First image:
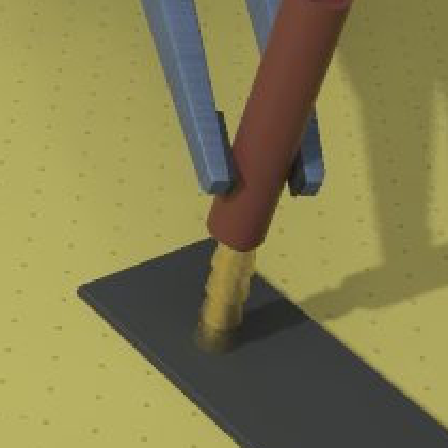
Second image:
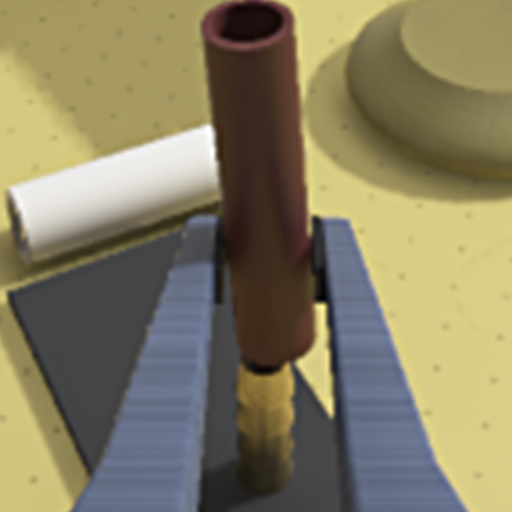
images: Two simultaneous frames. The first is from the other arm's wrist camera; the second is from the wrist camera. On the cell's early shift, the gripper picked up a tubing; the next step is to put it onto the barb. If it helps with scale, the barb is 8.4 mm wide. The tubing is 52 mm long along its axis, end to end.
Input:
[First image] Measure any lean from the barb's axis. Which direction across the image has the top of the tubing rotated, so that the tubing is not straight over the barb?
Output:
Right
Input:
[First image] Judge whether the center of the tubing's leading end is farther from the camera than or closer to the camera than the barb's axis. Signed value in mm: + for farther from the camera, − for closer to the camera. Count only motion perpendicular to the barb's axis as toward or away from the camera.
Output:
-1.8
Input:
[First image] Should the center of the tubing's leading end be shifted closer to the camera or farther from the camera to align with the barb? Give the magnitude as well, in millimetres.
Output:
1.8 mm farther
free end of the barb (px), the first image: [239, 240]
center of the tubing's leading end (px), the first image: [235, 231]
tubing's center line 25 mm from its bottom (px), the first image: [273, 123]
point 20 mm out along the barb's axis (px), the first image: [261, 153]
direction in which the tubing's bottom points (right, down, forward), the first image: [-0.18, 0.79, 0.59]
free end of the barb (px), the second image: [264, 357]
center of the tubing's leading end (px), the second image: [277, 336]
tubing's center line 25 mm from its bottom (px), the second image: [264, 197]
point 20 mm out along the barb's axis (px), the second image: [263, 254]
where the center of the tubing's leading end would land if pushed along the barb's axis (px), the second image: [276, 351]
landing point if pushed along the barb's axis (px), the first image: [231, 244]
